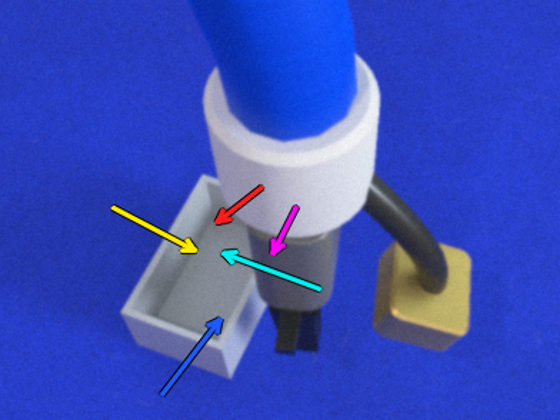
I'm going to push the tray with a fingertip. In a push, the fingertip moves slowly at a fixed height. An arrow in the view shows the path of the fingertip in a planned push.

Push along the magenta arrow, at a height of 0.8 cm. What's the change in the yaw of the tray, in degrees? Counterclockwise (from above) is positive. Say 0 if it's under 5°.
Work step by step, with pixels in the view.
The push goes from (296, 207) to (273, 252).
In the view, it goes mostly down.
The center of mass is at (217, 278). Projected to the push's height, it's at (218, 284).
The push's line passes right of the center of mass.
Pushing down, right of the center of mass, turns it clockwise.
Answer: -11
